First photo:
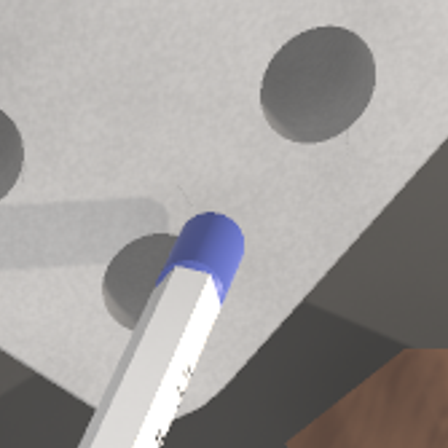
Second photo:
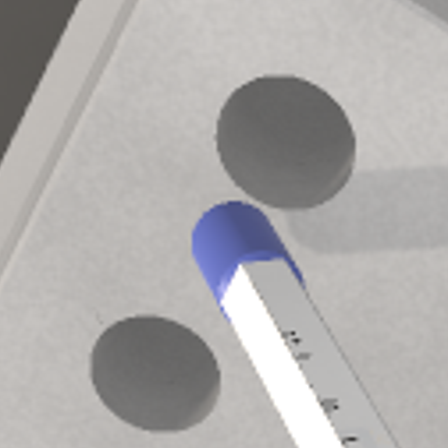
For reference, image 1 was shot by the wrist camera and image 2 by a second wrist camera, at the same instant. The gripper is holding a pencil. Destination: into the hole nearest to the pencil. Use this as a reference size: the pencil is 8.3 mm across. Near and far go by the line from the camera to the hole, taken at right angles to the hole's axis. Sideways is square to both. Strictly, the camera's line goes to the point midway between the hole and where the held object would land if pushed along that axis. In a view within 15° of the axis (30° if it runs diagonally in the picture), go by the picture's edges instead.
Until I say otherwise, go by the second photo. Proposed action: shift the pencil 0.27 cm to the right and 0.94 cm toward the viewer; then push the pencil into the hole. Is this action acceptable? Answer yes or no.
No. Tilt the pencil's back end 18 degrees to the left and 9 degrees away from the viewer, pivoting on its leading end. Then make that move, and push it straight in.
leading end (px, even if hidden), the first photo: (212, 241)
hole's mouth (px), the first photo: (154, 284)
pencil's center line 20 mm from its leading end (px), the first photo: (176, 322)
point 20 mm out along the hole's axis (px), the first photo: (173, 365)
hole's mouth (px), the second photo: (286, 144)
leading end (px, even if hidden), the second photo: (231, 238)
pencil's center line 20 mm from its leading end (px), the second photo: (279, 323)
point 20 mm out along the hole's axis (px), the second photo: (262, 235)
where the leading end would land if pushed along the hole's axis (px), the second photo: (236, 220)
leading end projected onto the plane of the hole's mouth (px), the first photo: (208, 225)
